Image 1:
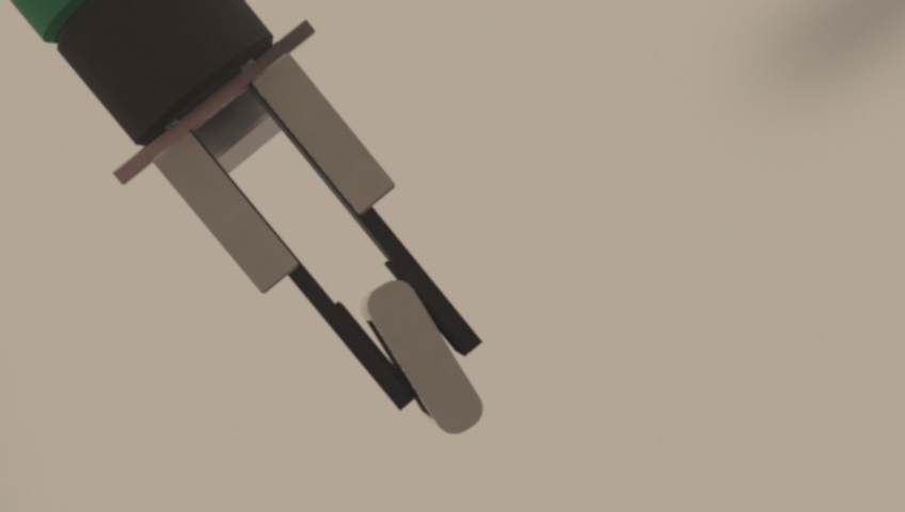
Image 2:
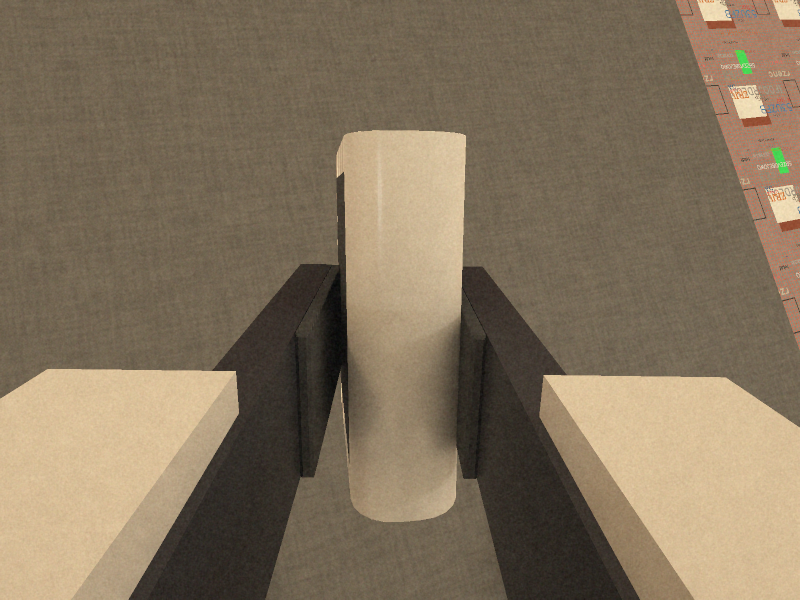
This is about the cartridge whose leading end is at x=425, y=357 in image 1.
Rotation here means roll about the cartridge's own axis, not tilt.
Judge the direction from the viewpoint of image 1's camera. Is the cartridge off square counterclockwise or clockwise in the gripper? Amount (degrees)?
clockwise, 8 degrees
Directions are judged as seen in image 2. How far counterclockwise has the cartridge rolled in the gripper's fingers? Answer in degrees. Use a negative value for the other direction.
8
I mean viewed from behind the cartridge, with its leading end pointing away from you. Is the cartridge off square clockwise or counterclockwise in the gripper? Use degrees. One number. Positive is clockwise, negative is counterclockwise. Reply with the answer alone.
-8
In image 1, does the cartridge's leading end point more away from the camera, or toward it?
toward
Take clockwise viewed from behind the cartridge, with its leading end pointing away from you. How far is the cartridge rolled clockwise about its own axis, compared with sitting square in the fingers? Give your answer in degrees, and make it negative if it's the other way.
-8
